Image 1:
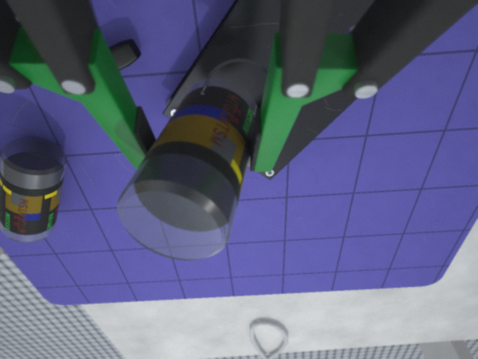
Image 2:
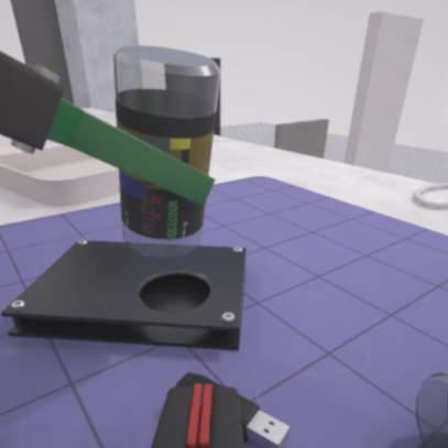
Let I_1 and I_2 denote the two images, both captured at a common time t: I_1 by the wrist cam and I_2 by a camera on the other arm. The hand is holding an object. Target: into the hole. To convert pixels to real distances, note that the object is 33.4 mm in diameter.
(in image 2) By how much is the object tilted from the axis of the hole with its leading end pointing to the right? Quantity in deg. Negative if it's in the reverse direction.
-6

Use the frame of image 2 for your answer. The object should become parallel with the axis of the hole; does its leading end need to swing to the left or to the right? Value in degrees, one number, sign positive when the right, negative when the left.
6

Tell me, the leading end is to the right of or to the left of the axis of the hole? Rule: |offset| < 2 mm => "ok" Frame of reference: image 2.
Left

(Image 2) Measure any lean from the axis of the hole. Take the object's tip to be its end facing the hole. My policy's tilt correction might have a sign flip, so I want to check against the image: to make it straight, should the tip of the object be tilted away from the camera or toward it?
The tip should be tilted toward the camera.

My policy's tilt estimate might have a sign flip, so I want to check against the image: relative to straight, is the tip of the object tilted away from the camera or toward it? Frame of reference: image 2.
The tip is tilted away from the camera.

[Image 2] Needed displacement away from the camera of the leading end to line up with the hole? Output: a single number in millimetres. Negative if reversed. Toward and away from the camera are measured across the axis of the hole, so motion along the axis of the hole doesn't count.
11.2

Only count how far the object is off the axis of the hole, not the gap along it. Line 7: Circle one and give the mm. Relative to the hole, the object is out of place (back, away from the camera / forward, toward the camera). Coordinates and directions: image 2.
Forward, toward the camera, 11.2 mm
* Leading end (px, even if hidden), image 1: (221, 112)
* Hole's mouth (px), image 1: (239, 96)
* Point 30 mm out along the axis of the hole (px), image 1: (241, 124)
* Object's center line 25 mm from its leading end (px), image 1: (207, 144)
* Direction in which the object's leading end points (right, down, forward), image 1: [0.18, -0.65, 0.74]
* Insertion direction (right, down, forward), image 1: [-0.02, -0.64, 0.77]
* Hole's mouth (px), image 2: (175, 288)
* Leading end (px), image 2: (162, 237)
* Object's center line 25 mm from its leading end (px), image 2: (164, 183)
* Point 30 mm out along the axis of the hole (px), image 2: (171, 234)
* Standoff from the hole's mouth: 33.3 mm
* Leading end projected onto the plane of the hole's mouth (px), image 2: (168, 301)
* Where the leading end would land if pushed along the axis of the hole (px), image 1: (222, 82)
